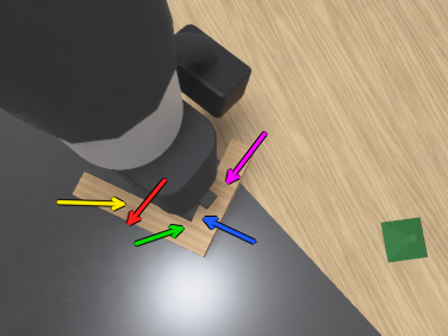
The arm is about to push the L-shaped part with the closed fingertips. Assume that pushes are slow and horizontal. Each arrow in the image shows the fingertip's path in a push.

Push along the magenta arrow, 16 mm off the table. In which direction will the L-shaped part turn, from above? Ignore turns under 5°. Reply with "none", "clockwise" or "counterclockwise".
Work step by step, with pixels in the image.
The push goes from (264, 133) to (228, 181).
In the image, it goes mostly down.
The center of mass is at (176, 205).
The push's line passes right of the center of mass.
Pushing down, right of the center of mass, turns it clockwise.
Answer: clockwise
